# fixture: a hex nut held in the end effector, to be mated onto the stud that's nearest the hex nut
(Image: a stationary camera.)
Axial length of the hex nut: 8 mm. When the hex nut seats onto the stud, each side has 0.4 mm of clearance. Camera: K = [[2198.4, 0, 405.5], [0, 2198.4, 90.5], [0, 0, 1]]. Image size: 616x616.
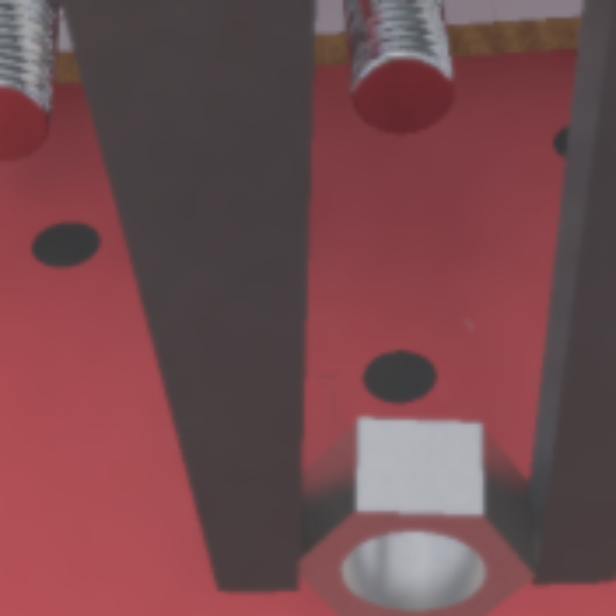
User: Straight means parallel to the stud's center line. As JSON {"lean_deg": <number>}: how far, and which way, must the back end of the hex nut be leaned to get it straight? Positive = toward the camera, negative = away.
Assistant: {"lean_deg": 7}
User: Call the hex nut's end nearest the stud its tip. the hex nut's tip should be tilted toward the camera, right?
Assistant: no
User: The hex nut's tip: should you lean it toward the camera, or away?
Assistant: away
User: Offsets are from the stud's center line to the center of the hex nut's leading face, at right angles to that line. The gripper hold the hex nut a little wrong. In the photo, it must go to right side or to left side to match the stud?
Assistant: Right side
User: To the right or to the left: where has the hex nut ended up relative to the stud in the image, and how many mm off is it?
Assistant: To the left, 2.6 mm
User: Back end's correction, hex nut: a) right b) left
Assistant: a
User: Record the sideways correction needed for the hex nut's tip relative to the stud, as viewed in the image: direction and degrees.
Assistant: Left, 5°
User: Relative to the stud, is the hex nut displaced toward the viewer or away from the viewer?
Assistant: Away from the viewer
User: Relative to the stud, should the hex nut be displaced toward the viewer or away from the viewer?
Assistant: Toward the viewer
